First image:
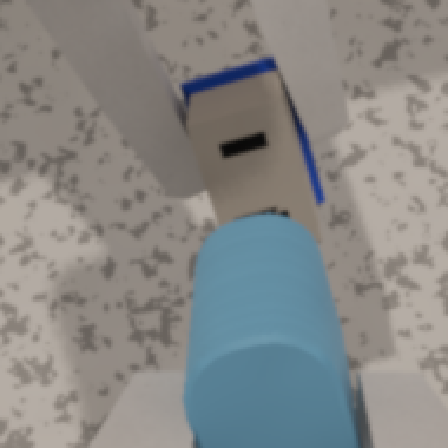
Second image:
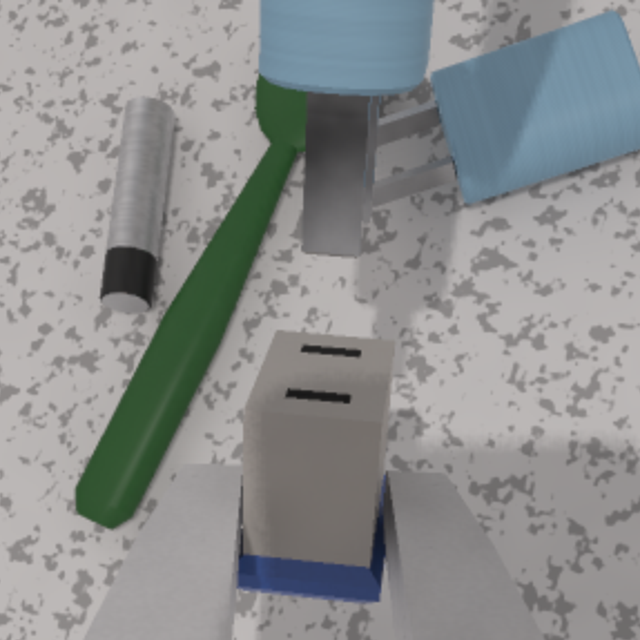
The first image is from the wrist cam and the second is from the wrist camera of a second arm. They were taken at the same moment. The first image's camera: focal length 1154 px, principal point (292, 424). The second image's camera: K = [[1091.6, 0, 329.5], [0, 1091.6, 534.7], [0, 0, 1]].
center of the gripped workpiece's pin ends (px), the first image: (268, 256)
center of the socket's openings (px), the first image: (255, 184)
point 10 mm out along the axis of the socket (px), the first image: (256, 207)
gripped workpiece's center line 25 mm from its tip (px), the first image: (272, 331)
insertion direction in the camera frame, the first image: [-0.04, -0.50, 0.86]
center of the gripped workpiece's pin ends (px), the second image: (337, 237)
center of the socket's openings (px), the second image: (325, 372)
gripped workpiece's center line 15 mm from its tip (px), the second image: (345, 97)
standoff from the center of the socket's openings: 14 mm
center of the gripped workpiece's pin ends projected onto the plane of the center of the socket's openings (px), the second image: (331, 351)
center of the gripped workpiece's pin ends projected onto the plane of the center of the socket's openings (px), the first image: (267, 222)
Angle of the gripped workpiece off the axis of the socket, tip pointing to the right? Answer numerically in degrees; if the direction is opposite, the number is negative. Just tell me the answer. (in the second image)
0
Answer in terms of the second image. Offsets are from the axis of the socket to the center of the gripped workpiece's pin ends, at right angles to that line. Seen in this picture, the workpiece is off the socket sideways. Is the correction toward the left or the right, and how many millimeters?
Toward the left, 1 mm
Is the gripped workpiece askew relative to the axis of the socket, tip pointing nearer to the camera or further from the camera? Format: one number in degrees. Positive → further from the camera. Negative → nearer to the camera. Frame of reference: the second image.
0
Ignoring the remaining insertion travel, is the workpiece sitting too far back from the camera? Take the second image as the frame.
Yes.
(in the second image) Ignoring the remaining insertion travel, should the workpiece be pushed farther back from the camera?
No.
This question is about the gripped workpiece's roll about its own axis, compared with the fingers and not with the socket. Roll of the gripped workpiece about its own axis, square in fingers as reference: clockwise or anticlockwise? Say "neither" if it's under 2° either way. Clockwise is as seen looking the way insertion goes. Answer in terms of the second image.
anticlockwise
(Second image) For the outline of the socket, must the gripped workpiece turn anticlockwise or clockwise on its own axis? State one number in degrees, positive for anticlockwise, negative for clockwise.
1
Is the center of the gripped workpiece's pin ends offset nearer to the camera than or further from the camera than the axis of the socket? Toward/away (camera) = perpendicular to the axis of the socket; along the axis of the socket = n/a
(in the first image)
further
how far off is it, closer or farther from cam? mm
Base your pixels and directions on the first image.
farther, 6 mm
